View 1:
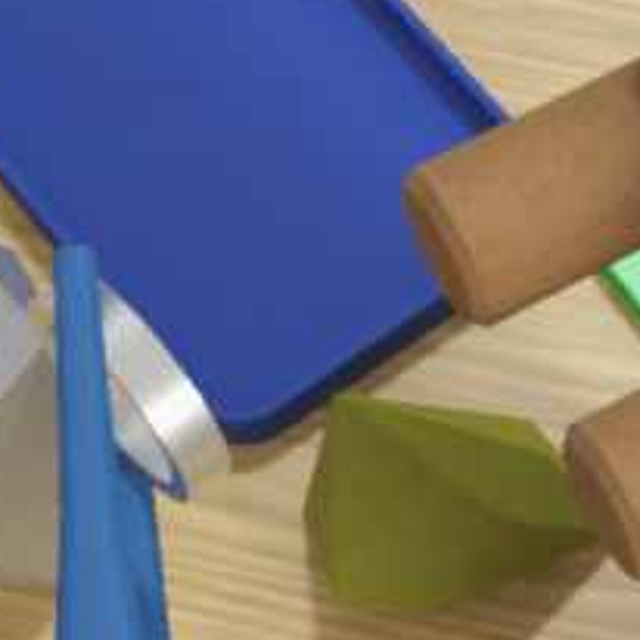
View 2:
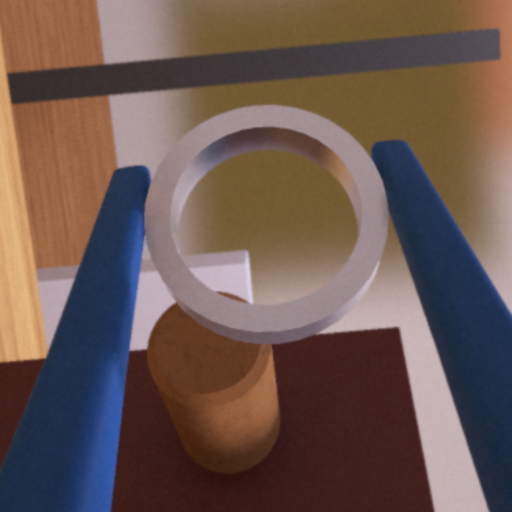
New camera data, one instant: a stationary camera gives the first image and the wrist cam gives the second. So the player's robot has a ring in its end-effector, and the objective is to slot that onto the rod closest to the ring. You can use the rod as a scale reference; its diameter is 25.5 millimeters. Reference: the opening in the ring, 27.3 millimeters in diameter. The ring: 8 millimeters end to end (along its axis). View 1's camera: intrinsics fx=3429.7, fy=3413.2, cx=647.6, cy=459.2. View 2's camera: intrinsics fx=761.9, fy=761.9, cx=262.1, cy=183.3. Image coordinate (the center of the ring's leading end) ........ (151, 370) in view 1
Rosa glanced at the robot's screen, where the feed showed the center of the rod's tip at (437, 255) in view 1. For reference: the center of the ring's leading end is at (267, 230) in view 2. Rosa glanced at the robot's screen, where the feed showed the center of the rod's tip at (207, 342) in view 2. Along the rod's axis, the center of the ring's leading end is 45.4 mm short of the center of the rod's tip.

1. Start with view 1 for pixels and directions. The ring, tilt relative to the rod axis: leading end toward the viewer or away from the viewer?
Away
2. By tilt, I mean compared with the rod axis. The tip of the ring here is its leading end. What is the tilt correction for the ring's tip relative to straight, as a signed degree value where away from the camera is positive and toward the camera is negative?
-6°
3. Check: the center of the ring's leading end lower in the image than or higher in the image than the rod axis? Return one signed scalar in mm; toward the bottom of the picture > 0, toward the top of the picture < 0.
-3.4
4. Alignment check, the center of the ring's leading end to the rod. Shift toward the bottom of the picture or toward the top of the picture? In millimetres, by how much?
Down, 3.4 mm
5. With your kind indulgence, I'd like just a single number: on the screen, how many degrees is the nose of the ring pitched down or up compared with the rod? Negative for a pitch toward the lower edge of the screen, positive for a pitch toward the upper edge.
+10°
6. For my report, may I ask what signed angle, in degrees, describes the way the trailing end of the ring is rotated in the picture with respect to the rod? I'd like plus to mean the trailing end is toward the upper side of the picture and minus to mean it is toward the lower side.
-10°
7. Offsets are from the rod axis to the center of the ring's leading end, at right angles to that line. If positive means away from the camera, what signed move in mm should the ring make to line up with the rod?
+14.5 mm
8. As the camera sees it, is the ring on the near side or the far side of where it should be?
the near side
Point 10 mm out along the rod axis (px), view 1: (375, 285)
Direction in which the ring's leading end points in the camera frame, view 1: [0.74, -0.60, 0.28]
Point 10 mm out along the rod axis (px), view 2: (201, 320)
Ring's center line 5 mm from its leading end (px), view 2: (266, 217)
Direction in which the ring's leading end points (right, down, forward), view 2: [0.04, 0.41, 0.91]
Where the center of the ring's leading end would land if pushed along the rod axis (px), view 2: (279, 354)
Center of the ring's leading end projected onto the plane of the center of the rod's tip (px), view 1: (442, 225)
